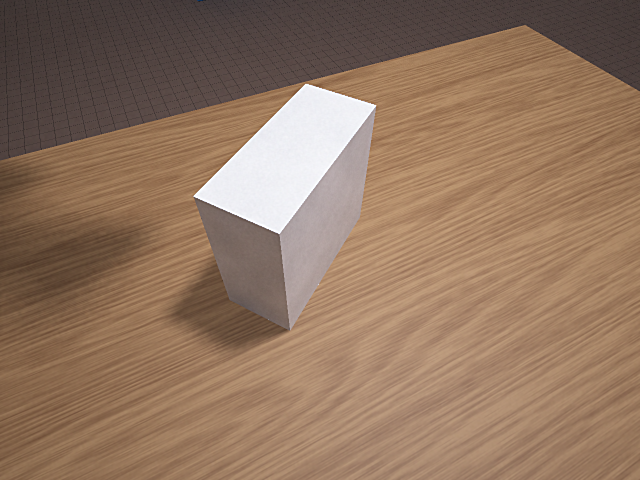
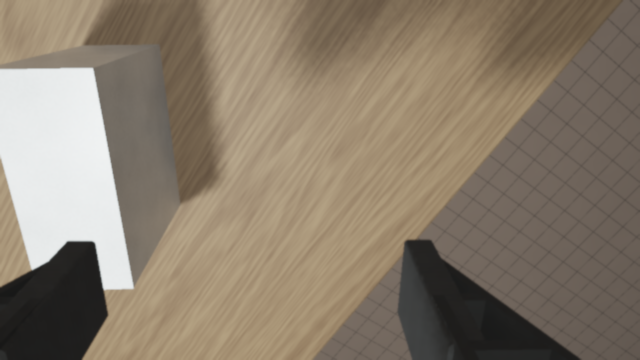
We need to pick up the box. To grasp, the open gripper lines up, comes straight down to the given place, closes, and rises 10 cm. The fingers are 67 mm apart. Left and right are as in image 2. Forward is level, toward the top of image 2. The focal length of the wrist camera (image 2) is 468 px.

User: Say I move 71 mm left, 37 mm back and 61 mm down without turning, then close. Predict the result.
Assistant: It's held firmly, and lifts cleanly.

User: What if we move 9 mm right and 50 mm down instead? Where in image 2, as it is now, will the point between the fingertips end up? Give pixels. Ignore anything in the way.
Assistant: (294, 191)

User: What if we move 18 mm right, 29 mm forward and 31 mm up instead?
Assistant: (348, 224)

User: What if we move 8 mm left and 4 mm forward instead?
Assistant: (218, 265)
